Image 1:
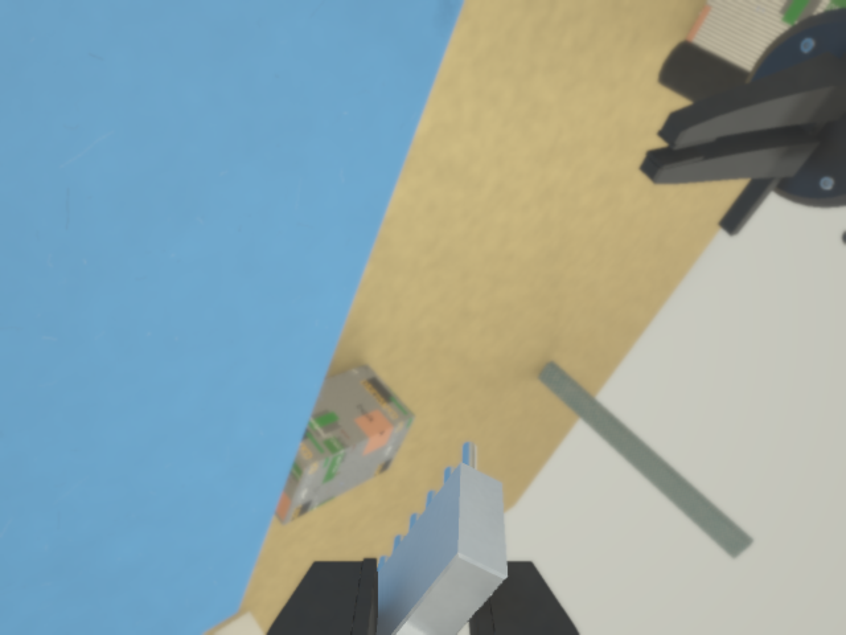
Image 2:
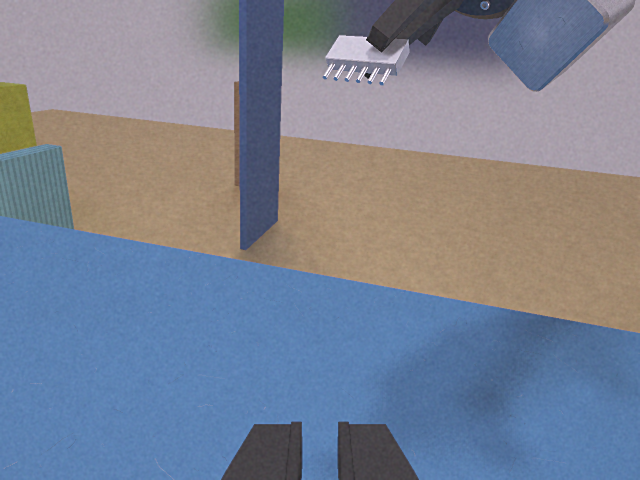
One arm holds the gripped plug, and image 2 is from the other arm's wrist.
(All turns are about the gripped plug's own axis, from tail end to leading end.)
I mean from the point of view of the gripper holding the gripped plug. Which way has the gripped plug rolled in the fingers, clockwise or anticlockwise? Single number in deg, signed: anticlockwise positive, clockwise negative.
-29.4
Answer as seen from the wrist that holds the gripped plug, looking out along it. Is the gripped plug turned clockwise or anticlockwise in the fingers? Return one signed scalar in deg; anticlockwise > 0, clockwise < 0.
-29.4
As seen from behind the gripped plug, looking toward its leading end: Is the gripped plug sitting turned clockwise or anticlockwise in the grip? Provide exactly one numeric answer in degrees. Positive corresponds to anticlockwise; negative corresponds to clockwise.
-29.4
